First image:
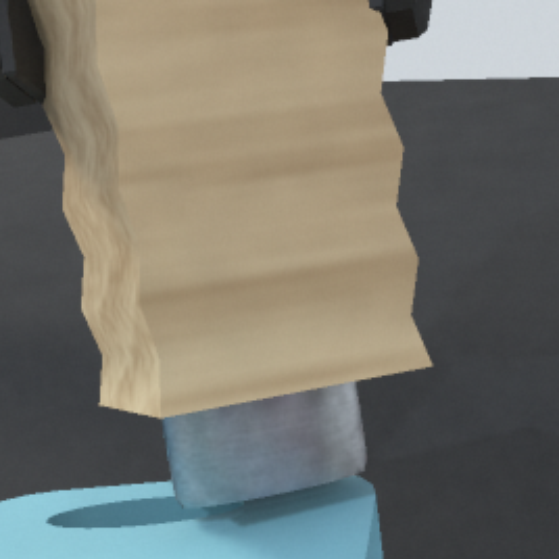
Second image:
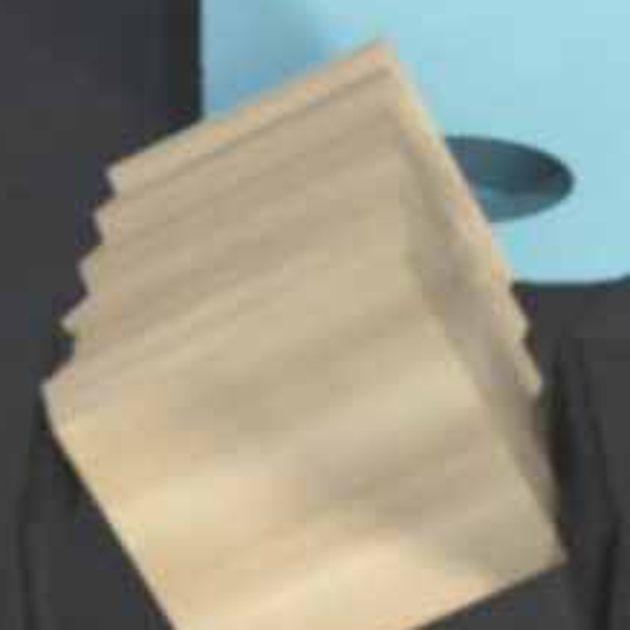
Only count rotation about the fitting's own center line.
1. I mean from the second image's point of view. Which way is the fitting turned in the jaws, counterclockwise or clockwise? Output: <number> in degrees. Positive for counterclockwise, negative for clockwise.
28

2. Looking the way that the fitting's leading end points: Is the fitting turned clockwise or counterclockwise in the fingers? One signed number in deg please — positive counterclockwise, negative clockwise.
28

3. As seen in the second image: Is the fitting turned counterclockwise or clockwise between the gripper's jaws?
Counterclockwise

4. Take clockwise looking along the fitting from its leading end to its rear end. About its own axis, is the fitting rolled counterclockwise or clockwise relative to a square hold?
Clockwise
